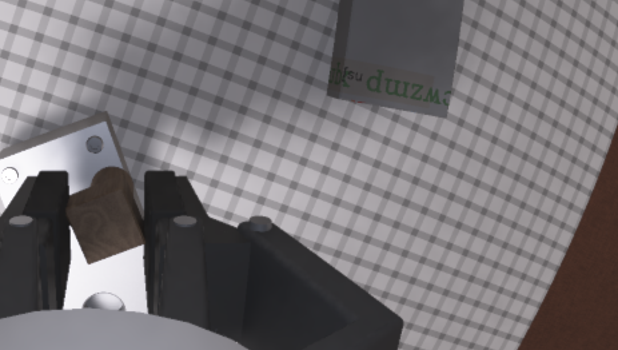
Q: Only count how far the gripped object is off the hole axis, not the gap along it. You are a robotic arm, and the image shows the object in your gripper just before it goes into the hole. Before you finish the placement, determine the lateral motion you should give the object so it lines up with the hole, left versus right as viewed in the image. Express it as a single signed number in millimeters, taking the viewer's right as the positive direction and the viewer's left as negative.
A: -1.2 mm
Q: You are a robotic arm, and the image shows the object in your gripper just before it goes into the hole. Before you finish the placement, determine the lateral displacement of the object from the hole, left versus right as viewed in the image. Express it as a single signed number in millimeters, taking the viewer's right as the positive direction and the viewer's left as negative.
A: +1.2 mm
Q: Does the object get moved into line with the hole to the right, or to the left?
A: left
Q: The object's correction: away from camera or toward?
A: Away from the camera.
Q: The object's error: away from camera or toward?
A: Toward the camera.
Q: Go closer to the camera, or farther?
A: Farther.
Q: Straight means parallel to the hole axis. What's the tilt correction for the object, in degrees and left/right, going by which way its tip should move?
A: 2.1° left
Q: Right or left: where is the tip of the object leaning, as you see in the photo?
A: right
